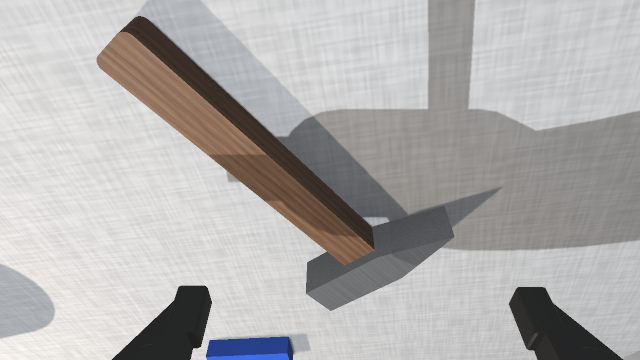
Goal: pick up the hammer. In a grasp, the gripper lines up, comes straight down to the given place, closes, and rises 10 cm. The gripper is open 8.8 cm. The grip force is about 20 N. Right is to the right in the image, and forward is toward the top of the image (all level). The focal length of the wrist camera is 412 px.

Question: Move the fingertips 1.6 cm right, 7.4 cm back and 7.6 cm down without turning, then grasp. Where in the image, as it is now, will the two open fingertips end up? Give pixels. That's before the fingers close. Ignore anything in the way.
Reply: (291, 257) and (452, 257)

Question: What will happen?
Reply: It's held firmly, and lifts cleanly.

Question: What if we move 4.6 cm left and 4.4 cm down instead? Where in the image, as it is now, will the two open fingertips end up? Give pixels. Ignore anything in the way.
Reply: (114, 193) and (346, 193)

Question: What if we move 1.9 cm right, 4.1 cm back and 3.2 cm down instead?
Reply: (288, 289) and (501, 290)

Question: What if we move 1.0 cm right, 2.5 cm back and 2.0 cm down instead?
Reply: (259, 288) and (498, 289)

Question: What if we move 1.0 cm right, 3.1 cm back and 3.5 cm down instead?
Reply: (265, 266) and (483, 267)
